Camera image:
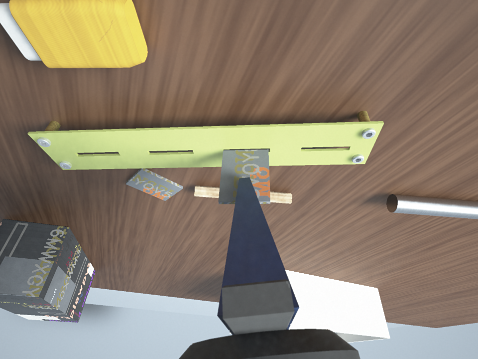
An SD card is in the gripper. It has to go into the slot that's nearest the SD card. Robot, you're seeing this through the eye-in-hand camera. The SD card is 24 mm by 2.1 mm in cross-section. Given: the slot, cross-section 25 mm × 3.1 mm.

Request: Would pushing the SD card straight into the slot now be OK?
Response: Yes. It's lined up and straight, so guide it straight in.
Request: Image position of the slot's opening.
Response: [246, 150]
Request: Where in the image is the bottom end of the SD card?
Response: [245, 151]
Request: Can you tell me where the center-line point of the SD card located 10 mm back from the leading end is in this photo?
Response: [245, 165]
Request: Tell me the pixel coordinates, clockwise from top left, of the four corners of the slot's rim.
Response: [222, 149], [270, 148], [270, 152], [223, 153]
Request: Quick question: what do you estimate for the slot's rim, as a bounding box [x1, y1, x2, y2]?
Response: [222, 148, 270, 153]
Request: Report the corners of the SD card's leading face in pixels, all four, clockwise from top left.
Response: [223, 150], [268, 149], [268, 151], [223, 152]
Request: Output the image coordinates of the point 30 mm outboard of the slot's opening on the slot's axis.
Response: [245, 199]
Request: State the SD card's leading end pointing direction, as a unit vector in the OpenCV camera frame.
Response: [0.03, -0.81, 0.59]
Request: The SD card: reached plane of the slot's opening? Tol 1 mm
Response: Yes
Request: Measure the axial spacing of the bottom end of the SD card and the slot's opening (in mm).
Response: 0.2 mm
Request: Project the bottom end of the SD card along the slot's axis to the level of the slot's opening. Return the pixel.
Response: [245, 150]
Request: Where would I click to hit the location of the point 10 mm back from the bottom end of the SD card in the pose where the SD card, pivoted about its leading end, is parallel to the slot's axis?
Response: [245, 165]
